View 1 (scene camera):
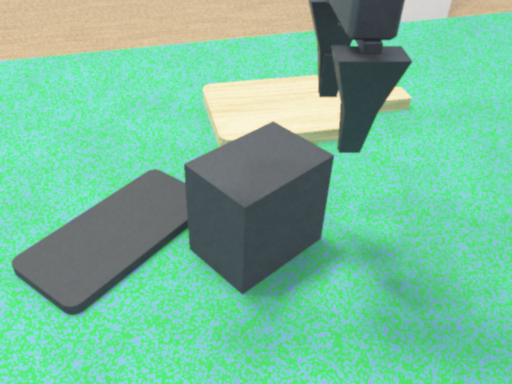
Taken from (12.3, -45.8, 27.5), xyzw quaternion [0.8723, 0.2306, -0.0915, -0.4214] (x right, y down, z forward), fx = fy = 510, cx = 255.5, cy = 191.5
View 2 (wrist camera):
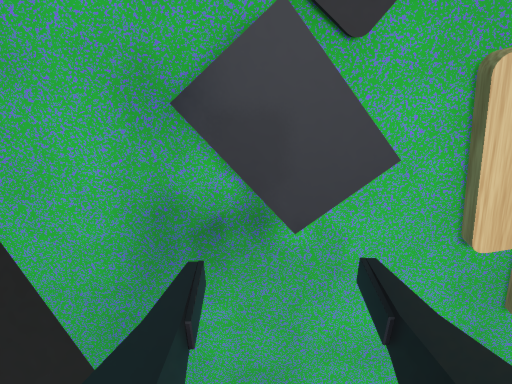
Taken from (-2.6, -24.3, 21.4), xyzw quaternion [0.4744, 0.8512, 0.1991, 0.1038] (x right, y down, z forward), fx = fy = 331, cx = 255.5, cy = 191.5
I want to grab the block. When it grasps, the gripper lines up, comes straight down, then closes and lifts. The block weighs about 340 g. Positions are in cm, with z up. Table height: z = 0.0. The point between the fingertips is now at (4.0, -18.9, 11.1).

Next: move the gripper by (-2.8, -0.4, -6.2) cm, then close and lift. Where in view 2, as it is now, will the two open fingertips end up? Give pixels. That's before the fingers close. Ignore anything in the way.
(238, 155) and (351, 153)

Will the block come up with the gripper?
No.
